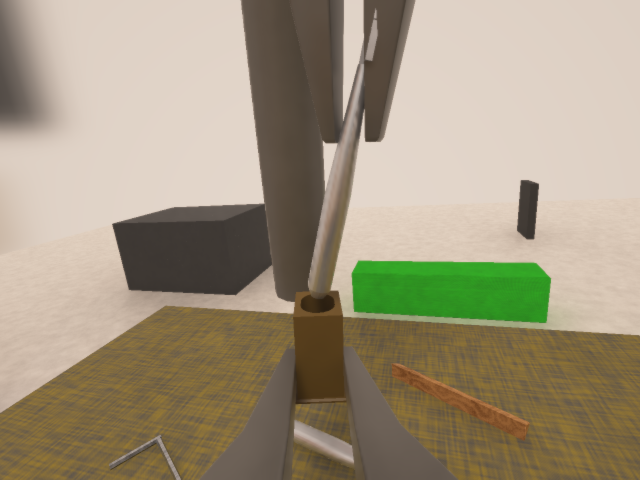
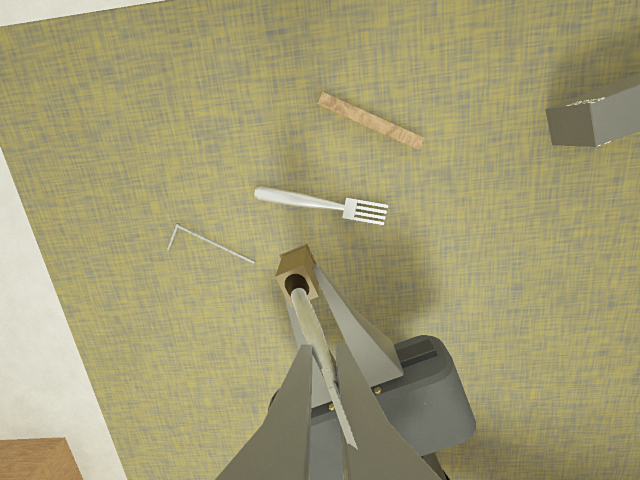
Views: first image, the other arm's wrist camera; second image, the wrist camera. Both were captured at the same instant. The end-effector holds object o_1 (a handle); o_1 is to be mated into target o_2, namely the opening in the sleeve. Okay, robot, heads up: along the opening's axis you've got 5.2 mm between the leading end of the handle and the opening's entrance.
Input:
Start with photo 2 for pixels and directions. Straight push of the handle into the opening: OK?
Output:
No. Tilt the handle's tail end 12.0° left and 3.8° to the far side, pivoting on its leading end. Move the handle 2 mm left and 3 mm to the near side. Then push it straight in.
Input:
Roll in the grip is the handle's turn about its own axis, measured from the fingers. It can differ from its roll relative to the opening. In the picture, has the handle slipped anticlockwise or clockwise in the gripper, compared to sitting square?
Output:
anticlockwise
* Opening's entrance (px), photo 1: (317, 302)
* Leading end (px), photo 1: (317, 294)
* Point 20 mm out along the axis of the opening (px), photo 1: (316, 255)
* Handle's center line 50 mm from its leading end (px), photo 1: (343, 165)
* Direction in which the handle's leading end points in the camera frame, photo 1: [-0.18, 0.93, 0.31]
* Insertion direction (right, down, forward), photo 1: [0.03, 0.96, 0.27]
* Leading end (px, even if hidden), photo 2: (298, 295)
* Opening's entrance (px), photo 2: (297, 286)
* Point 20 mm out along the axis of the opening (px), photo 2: (294, 302)
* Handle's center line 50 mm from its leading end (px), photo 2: (316, 340)
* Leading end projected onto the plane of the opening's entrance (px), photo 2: (299, 291)
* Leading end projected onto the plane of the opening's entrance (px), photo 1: (317, 306)
